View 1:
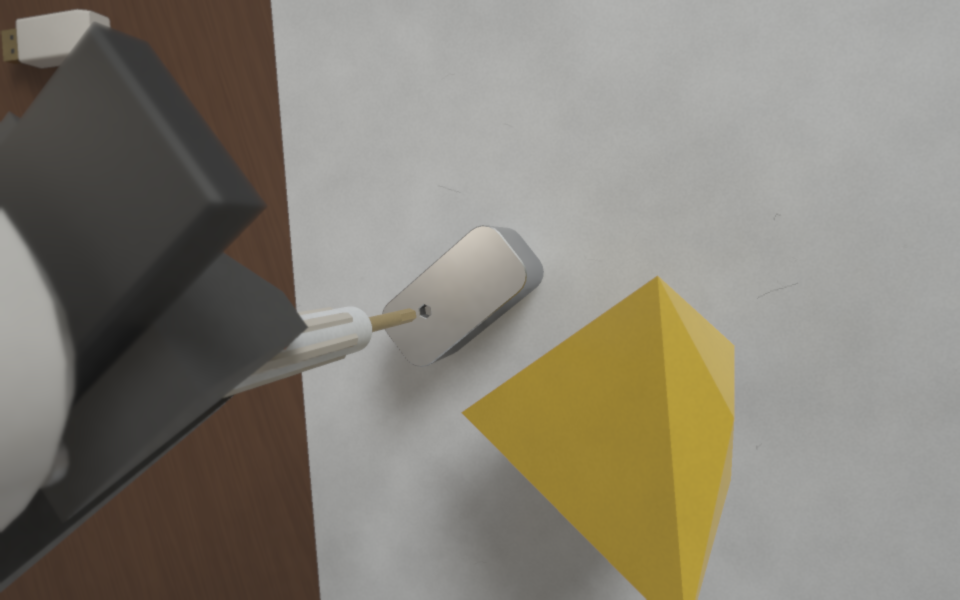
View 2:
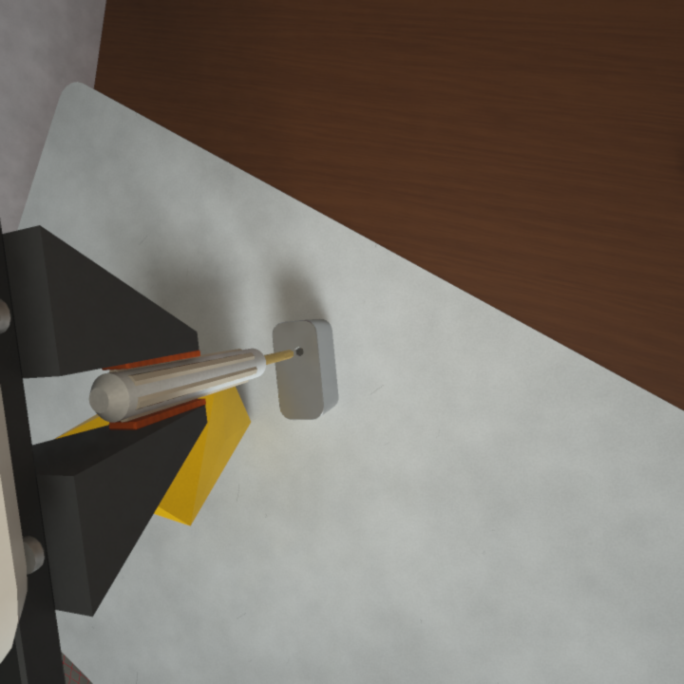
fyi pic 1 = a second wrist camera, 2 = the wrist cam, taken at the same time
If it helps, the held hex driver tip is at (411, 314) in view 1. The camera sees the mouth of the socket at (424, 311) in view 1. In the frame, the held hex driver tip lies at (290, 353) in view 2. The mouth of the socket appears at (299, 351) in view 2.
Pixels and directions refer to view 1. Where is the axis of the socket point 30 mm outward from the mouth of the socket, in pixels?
(378, 323)
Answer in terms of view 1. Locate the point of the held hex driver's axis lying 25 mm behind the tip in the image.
(368, 325)
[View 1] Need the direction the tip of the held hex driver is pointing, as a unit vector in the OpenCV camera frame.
[0.32, -0.08, 0.95]
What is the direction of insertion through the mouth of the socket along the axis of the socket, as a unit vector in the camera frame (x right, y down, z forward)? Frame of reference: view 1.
[0.31, -0.08, 0.95]
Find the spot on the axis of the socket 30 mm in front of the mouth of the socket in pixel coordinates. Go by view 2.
(269, 359)
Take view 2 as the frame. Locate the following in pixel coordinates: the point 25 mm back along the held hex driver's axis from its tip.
(263, 360)
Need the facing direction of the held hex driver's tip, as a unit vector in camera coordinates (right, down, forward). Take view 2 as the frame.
[0.30, -0.08, 0.95]
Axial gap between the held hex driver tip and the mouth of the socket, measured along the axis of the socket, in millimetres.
10.0 mm
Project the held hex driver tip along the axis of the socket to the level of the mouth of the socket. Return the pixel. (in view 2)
(299, 351)
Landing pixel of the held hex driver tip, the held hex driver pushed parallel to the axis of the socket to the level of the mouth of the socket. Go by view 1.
(425, 311)
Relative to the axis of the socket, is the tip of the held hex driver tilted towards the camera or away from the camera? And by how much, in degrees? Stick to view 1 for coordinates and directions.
0°
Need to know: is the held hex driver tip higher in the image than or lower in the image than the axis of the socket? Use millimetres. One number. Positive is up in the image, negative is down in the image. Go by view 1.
0.0
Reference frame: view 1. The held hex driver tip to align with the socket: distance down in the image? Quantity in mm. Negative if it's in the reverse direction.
0.0
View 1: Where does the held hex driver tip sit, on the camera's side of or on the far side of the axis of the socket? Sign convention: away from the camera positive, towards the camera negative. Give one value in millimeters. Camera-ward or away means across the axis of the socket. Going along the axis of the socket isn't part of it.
0.0
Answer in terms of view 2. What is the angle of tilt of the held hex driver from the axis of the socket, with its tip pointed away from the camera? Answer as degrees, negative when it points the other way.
0
